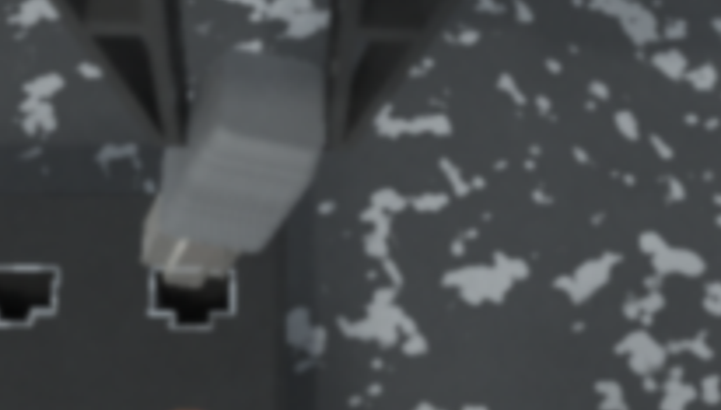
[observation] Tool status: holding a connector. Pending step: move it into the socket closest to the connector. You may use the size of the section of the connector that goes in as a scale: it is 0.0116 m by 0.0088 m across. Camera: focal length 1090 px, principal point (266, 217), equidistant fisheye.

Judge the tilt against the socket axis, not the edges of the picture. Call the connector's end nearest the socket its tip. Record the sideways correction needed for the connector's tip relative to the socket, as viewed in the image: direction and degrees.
Right, 18°
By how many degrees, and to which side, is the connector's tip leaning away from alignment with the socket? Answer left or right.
18 degrees, left
